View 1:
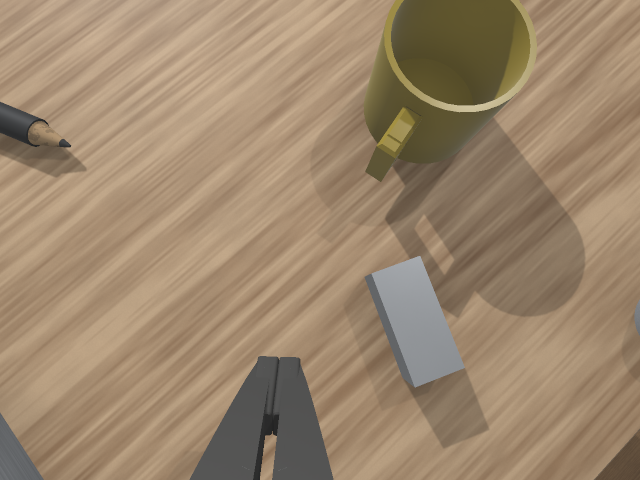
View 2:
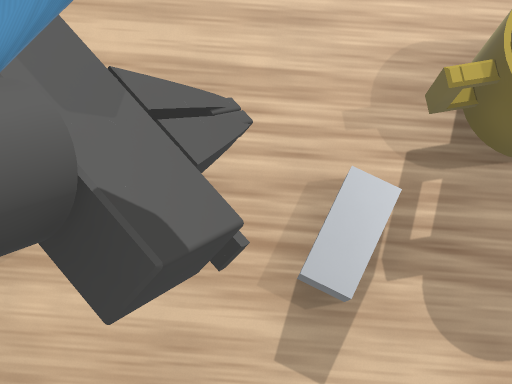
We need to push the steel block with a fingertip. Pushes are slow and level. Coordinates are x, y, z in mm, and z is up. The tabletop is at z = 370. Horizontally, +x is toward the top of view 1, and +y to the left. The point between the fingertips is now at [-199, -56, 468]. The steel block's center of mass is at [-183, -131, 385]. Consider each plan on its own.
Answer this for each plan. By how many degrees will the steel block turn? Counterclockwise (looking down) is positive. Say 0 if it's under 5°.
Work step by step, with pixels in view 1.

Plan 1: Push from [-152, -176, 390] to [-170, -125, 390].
Center of mass: [411, 318]
Path: [484, 266] to [402, 297]
Looking along the push, its line passes 14 mm right of the center of mass.
Pushing on the right turns it counterclockwise.
Answer: 41

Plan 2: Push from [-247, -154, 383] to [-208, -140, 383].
Center of mass: [411, 318]
Path: [452, 427] to [426, 359]
The line of the push goes through the center of mass.
That leaves almost no lever to turn it.
Answer: 0

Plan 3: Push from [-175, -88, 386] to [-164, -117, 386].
Center of mass: [411, 318]
Path: [341, 305] to [388, 287]
Looking along the push, its line passes 22 mm left of the center of mass.
Pushing on the left turns it clockwise.
Answer: -22

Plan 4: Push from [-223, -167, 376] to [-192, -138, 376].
Center of mass: [411, 318]
Path: [466, 384] to [420, 332]
The line of the push goes through the center of mass.
That leaves almost no lever to turn it.
Answer: 0
